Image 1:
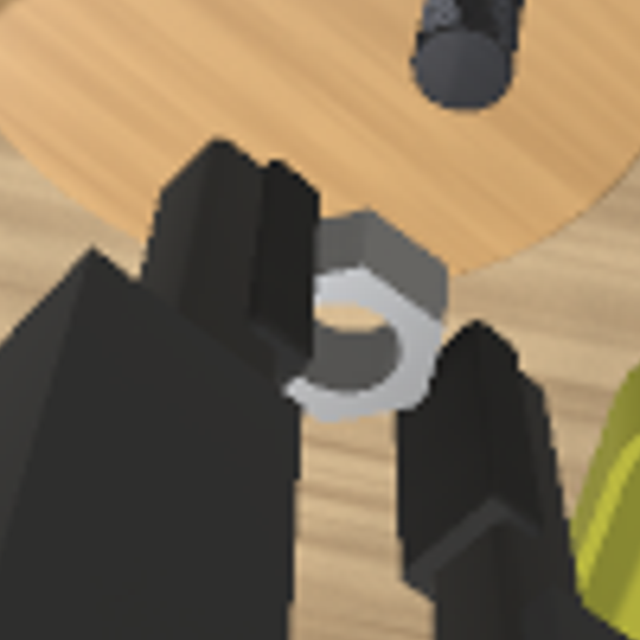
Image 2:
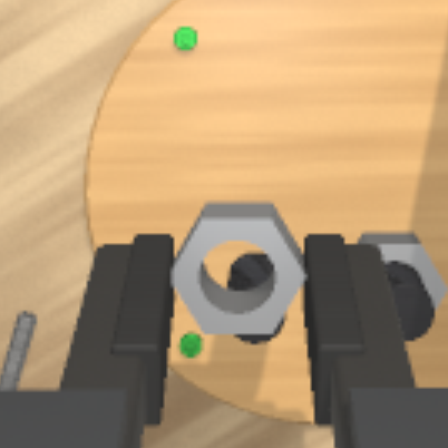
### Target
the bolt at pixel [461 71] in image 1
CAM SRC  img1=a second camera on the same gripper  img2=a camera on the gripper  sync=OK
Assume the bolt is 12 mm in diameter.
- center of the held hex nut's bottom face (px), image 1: [351, 286]
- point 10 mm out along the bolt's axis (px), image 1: [452, 120]
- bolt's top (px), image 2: [256, 315]
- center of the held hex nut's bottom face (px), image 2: [239, 256]
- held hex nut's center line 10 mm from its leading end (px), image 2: [237, 276]
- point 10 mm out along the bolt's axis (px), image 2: [256, 333]
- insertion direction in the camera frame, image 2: [-0.01, -0.11, 0.99]
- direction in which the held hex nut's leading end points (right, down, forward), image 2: [0.03, -0.16, 0.99]
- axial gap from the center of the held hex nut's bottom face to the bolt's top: 21.1 mm
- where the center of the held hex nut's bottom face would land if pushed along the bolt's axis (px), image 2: [240, 226]
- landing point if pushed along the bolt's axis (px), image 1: [378, 172]

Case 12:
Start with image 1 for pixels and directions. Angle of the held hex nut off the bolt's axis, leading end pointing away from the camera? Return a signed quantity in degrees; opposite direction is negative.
2

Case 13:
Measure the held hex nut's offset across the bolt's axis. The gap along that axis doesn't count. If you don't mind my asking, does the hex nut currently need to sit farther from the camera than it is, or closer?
closer

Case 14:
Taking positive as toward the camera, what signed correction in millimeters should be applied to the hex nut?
+16.3 mm
